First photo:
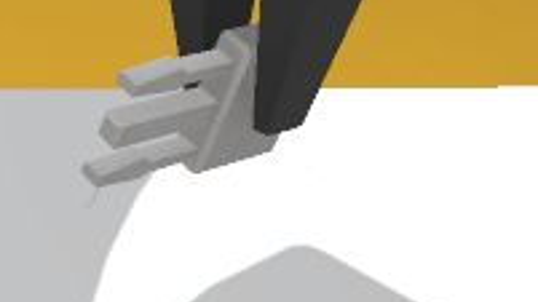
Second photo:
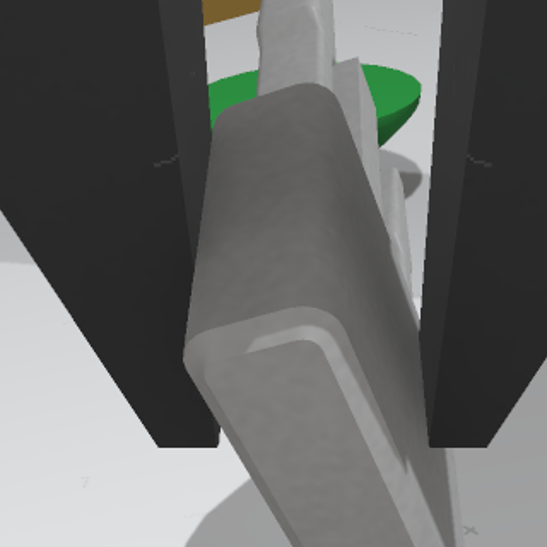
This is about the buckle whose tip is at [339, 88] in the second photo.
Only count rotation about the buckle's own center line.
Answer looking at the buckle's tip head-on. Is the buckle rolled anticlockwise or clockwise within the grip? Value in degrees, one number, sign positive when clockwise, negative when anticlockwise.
+19
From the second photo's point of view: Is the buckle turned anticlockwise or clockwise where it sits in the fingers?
anticlockwise
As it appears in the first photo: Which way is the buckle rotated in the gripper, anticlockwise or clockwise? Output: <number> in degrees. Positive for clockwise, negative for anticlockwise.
+19
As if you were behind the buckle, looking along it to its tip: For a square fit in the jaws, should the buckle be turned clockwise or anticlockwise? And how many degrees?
clockwise, 19 deg
